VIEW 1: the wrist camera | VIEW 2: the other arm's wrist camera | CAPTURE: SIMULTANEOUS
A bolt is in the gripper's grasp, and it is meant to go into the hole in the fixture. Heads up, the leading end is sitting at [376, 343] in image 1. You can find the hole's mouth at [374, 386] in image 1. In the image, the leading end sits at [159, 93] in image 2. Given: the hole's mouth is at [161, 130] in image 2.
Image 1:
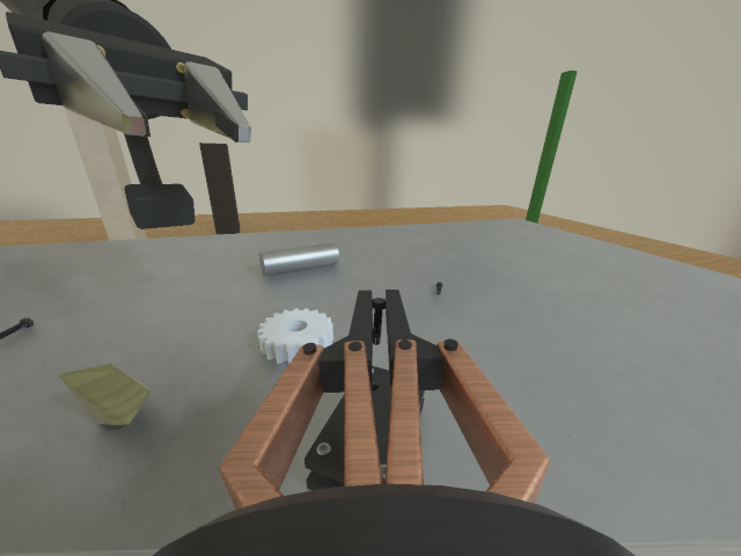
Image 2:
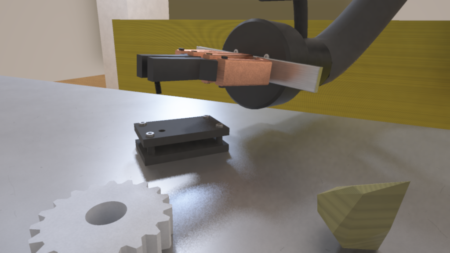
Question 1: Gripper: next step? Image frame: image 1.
Swing the bolt's top 6.7° toward the viewer, pivoting on its leading end. Shift the bolt 1 mm toward the viewer. Then push it straight in.
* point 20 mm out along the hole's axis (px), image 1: [375, 354]
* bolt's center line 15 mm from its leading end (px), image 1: [378, 314]
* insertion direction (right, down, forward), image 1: [-0.04, 0.91, 0.42]
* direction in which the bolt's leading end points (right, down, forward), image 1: [-0.06, 0.95, 0.31]
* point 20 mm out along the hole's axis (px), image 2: [160, 102]
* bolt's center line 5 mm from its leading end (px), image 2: [157, 86]
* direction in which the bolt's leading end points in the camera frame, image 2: [0.07, 0.92, 0.38]
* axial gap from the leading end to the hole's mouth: 26 mm
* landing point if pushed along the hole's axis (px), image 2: [160, 131]
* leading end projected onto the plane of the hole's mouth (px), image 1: [374, 385]
